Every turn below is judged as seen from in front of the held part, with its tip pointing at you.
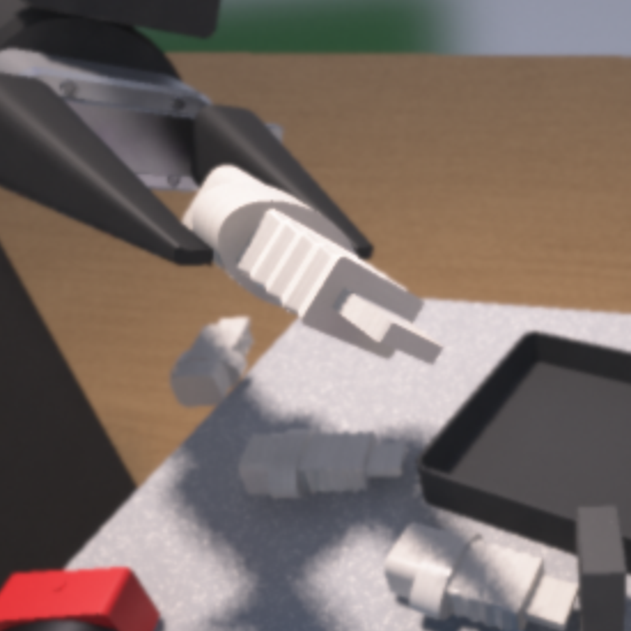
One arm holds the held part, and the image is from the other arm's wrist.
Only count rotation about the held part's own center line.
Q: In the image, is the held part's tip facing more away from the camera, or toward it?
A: toward

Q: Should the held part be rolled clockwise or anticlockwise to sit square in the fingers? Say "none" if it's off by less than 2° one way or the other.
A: anticlockwise
